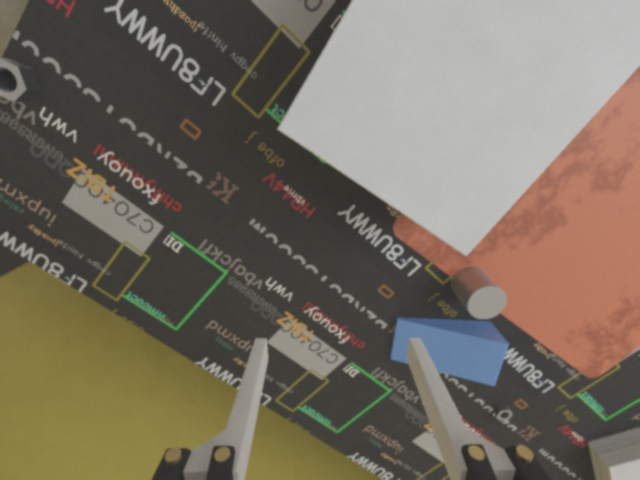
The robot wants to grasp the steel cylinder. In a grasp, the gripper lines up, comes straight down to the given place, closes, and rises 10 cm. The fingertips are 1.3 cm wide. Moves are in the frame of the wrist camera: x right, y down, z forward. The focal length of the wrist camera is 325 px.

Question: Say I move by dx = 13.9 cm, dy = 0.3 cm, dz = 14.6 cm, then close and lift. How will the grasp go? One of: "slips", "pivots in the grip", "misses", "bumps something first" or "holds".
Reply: holds

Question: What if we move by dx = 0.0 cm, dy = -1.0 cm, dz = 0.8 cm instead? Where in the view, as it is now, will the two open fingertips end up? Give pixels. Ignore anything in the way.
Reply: [269, 323] and [403, 323]

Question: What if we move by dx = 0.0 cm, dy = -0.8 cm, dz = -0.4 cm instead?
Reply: [265, 334] and [409, 334]

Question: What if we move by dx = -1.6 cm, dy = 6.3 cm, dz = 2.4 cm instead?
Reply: [246, 447] and [368, 446]

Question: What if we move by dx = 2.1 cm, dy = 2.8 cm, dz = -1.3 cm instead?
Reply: [310, 421] and [464, 420]
